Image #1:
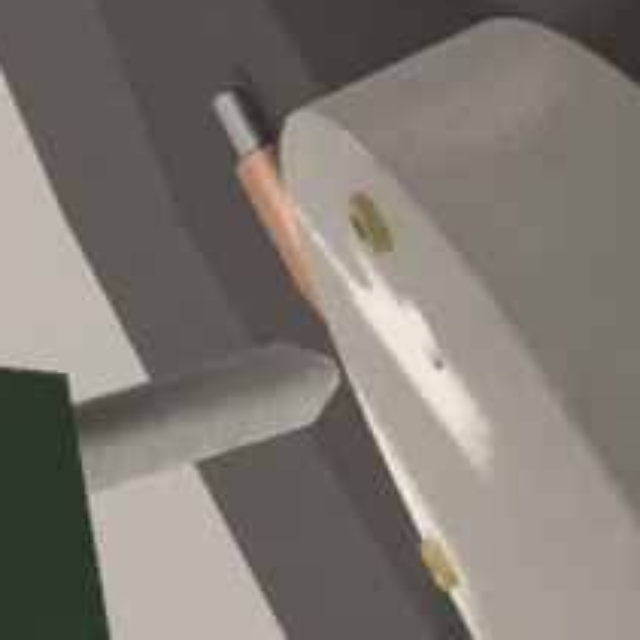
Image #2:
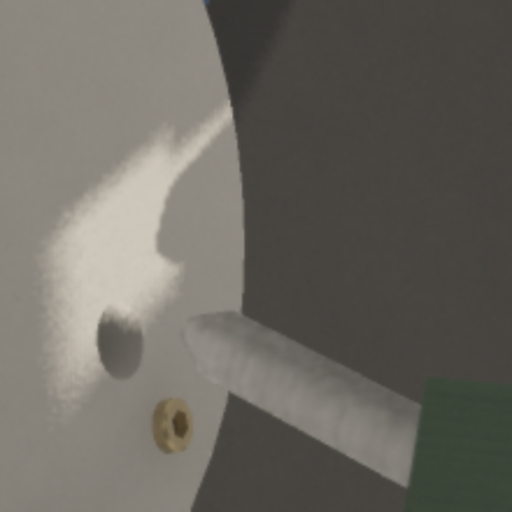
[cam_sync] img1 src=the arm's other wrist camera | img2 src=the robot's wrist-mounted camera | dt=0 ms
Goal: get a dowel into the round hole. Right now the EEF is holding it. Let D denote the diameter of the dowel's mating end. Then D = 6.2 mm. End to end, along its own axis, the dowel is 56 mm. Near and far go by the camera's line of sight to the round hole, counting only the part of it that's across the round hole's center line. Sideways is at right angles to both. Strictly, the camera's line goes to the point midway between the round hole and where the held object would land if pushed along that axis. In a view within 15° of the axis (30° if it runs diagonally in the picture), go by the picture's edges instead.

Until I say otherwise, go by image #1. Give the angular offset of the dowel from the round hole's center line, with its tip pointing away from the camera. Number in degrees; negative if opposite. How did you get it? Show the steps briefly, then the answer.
If it were straight, the dowel would be seen about 83° from end-on
It's seen about 53° from end-on
Its rear end leans 83 - 53 = 30° closer to the camera, so its tip points farther from the camera
Answer: 30
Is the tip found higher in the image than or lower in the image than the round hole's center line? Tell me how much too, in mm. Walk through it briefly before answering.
Tip at (330, 371), round hole at (418, 328)
Gap along the axis ≈ 7.8 mm
Pushed straight in, it lands at (418, 329)
Its miss has a component of 1.2 px down in the image
Scale that way ≈ 13.85 px/mm
Offset = 1.2 / 13.85 = 0.1 mm
Answer: 0.1 mm lower
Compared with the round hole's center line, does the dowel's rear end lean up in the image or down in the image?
up
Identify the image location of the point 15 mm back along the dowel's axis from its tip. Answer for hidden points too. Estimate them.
(175, 419)
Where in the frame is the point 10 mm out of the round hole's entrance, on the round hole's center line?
(304, 382)
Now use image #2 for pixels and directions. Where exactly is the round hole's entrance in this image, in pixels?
(120, 340)
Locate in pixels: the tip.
(188, 327)
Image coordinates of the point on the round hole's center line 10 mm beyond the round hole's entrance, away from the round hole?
(209, 324)
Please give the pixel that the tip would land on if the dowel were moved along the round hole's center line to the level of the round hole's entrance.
(119, 340)
